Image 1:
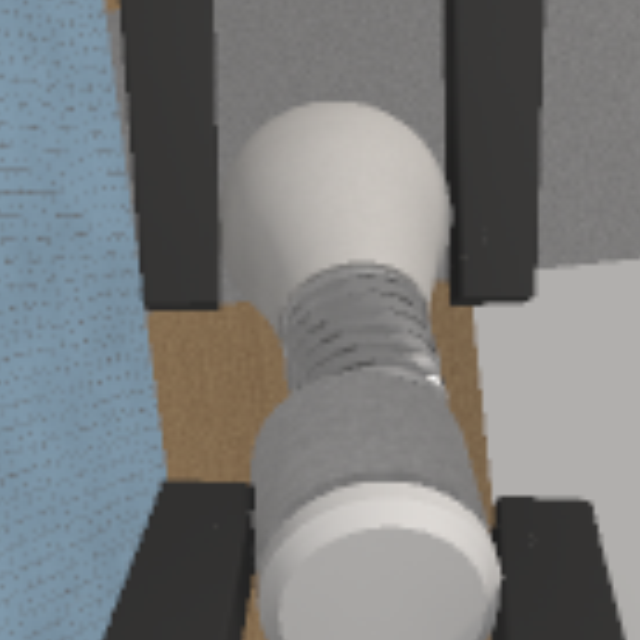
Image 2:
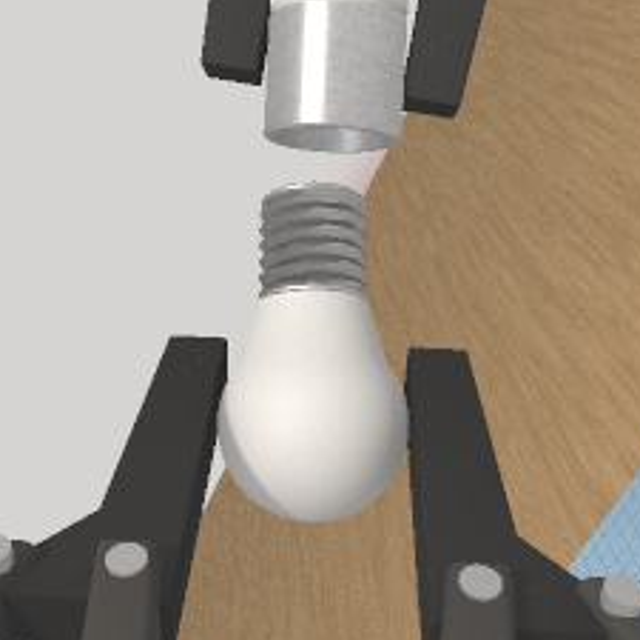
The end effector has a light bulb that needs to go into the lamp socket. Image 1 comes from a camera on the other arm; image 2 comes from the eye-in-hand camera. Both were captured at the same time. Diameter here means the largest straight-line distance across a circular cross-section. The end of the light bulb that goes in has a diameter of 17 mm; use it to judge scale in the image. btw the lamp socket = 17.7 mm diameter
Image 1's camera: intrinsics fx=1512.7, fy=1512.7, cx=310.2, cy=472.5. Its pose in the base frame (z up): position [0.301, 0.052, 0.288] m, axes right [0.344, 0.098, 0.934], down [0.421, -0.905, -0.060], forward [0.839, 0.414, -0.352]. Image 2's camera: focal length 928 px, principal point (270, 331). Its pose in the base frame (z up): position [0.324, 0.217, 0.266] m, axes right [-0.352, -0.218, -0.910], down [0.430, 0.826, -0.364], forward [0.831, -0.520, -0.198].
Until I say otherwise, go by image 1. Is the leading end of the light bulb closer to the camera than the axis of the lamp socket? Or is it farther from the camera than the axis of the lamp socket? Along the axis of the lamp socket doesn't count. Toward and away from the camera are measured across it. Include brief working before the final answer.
Image 1: leading end at (373, 428), lamp socket at (358, 463)
Image 2: leading end at (313, 201), lamp socket at (331, 140)
Let g be the gap along the axis, d the offset away from image 1's camera, and s the offset to the right in image 1
s ≈ 2.2 mm
In image 1 it looks 3.4 mm out along the axis: 0.54 g - 0.84 d + 0.01 s = 3.4
In image 2 it looks 9.5 mm out along the axis: 0.98 g + 0.19 d - 0.03 s = 9.5
Solving: g = 9.4 mm, d = 2.0 mm
So: Farther
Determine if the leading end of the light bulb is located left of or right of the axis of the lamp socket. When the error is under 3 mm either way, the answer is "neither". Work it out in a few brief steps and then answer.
Leading end at (373, 428), lamp socket at (358, 463)
Gap along the axis ≈ 9.4 mm
Pushed straight in, it lands at (382, 476)
Its miss has a component of 21.7 px right
Scale that way ≈ 10.05 px/mm
Offset = 21.7 / 10.05 = 2.2 mm
So: neither
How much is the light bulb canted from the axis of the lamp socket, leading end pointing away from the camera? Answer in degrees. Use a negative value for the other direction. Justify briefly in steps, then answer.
Leading end at (373, 428)
30 mm back along its center line: (339, 248)
If it were straight, that would be at (350, 301)
The difference has a component of 58.0 px closer to the camera
At about 7.56 px/mm, that's 58.0 / 7.56 = 7.7 mm
Its rear end leans asin(7.7 / 30) = 15° that way, so its leading end points farther from the camera
So: 15
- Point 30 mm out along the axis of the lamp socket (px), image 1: (335, 325)
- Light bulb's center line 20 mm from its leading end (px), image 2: (312, 325)
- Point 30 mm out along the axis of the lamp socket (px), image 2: (322, 333)
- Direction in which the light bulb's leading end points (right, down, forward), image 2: [0.01, -0.97, 0.24]
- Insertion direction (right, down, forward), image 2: [0.05, -1.00, -0.01]
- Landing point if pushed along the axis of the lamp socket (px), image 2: (316, 141)
